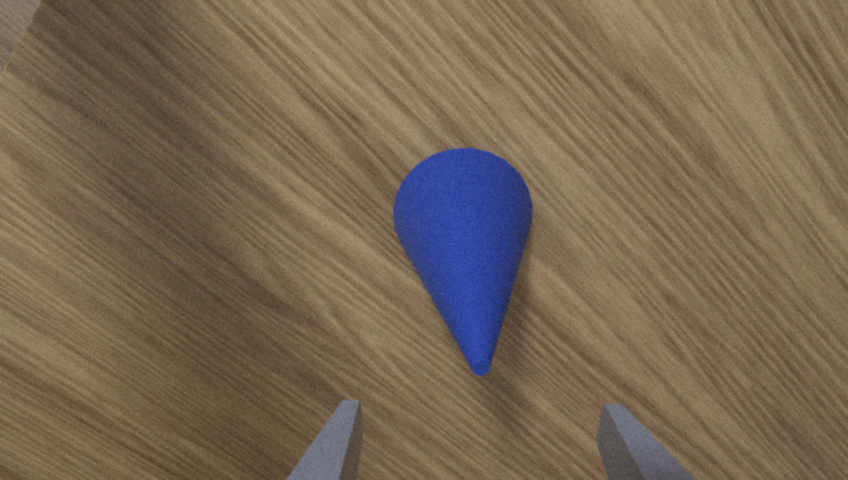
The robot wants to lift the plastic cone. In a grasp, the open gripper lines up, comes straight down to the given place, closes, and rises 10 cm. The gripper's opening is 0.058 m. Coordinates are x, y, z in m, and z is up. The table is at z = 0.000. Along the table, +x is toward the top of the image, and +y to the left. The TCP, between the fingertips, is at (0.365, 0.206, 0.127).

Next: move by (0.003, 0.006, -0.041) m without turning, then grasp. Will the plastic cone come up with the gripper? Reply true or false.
true

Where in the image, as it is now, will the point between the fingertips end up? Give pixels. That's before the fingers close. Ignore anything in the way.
(453, 315)

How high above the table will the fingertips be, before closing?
0.086 m
